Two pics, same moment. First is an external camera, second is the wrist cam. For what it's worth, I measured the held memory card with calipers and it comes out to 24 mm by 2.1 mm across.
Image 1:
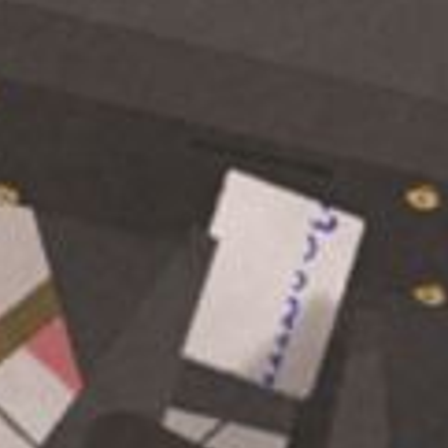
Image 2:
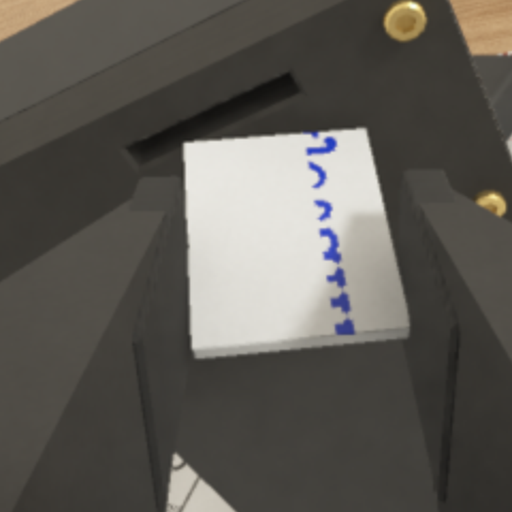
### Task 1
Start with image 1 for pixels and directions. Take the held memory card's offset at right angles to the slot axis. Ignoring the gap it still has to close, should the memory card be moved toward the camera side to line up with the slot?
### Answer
Yes
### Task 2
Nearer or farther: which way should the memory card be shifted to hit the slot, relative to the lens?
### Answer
Nearer
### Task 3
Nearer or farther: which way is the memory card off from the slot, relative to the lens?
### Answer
Farther
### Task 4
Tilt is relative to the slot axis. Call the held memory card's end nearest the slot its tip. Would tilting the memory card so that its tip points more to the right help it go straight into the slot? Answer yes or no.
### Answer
yes
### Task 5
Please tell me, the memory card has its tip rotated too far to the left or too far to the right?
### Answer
Too far to the left.
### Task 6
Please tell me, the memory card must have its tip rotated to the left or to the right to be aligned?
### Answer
To the right.
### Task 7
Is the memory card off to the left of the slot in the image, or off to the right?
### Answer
It's off to the right.
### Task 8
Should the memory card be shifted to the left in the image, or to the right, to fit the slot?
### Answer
It should be shifted to the left.
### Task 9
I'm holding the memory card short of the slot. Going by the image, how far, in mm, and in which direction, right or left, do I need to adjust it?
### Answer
8.1 mm, left
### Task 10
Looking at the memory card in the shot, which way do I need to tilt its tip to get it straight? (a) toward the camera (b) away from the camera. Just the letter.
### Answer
b
